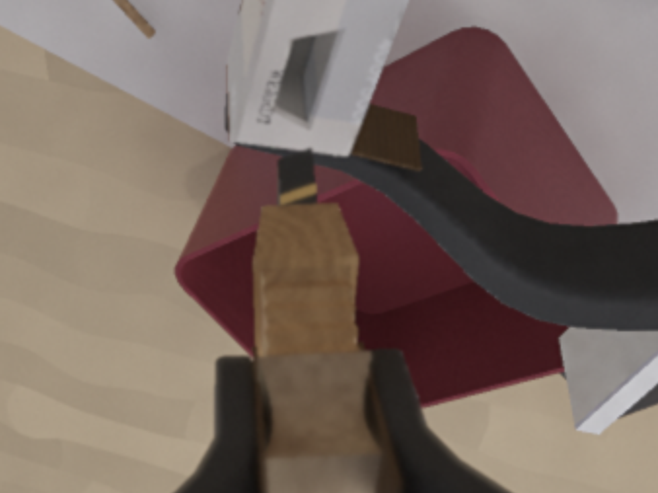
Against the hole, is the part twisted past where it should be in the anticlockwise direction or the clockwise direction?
anticlockwise
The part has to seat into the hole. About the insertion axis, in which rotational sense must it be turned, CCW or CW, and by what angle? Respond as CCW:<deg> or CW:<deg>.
CW:12.8
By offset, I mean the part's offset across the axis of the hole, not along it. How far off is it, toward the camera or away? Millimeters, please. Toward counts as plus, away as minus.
-5.0 mm
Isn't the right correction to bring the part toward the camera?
Yes
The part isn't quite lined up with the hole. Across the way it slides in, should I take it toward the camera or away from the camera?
toward
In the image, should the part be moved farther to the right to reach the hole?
Yes
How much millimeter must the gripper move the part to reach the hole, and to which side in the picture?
2.3 mm to the right
